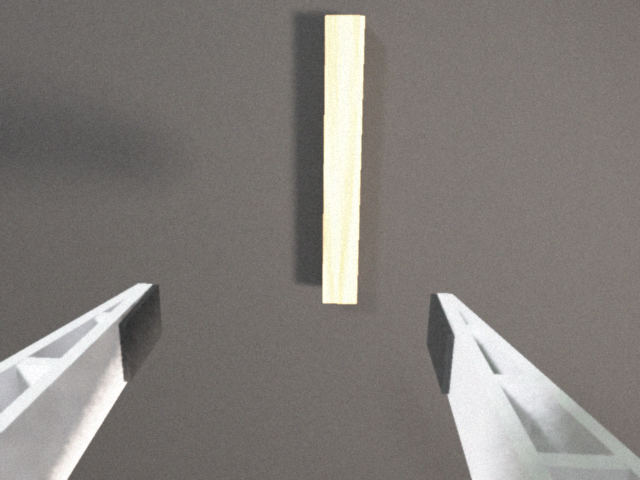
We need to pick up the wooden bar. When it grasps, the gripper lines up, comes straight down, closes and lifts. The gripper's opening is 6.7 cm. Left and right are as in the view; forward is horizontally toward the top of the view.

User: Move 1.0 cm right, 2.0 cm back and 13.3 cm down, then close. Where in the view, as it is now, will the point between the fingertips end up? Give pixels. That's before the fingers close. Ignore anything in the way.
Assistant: (336, 238)

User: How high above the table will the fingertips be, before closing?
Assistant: 1.0 cm

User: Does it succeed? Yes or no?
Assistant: Yes
